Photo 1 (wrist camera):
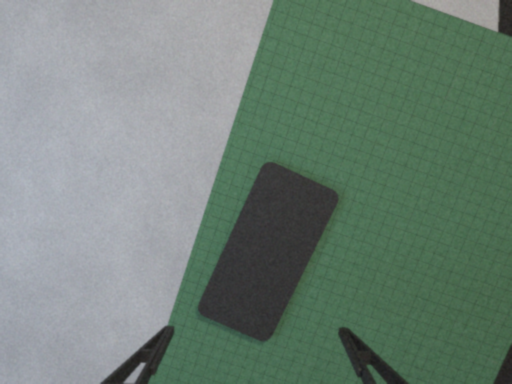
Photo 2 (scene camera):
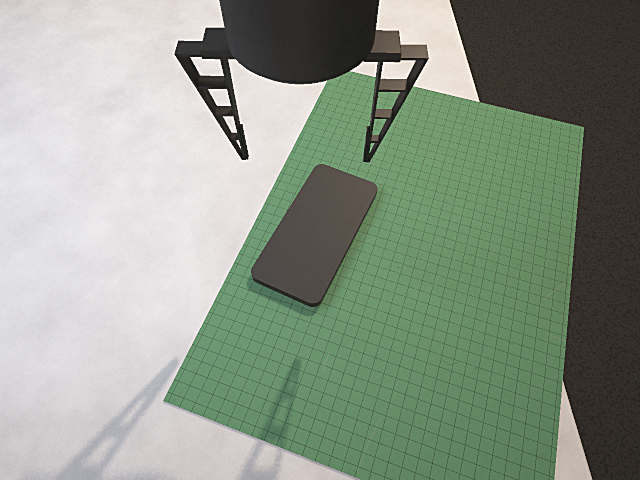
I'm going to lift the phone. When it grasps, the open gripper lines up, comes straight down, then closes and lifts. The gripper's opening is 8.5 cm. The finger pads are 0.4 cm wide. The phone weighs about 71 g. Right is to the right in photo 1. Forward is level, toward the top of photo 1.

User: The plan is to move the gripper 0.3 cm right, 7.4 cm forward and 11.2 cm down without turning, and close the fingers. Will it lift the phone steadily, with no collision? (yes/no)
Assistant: no

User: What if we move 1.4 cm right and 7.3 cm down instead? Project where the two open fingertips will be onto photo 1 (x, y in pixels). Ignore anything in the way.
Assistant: [218, 276] and [333, 277]

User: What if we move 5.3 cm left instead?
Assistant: [72, 329] and [235, 330]

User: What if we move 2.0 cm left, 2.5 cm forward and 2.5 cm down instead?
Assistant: [150, 267] and [294, 268]

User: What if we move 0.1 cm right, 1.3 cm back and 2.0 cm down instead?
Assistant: [185, 332] and [330, 333]

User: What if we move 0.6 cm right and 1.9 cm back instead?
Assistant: [187, 363] and [349, 365]

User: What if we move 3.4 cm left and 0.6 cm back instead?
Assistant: [109, 340] and [272, 342]

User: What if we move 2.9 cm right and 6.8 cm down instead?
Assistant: [238, 279] and [354, 280]

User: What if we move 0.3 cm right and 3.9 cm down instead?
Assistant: [195, 296] and [327, 297]
